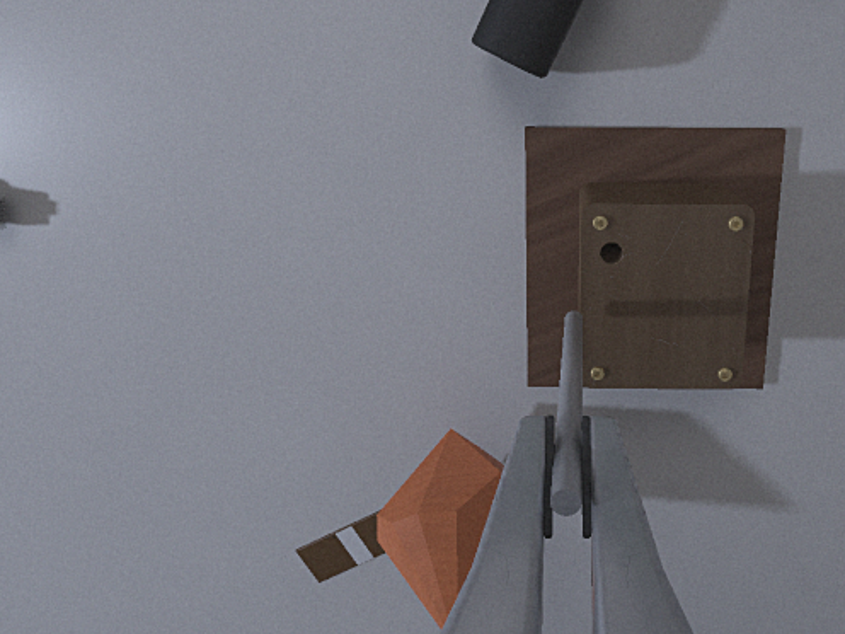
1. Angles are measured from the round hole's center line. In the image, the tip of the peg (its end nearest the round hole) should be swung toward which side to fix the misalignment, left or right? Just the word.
left
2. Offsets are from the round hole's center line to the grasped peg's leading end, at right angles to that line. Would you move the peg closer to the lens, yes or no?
Yes
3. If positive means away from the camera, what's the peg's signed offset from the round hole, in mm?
+16 mm
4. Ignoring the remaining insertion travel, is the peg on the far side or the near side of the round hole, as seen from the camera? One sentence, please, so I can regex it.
It is on the far side.
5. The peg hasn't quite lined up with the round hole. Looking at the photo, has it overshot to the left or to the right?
It has overshot to the left.
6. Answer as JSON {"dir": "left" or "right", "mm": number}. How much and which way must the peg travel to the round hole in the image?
{"dir": "right", "mm": 13}
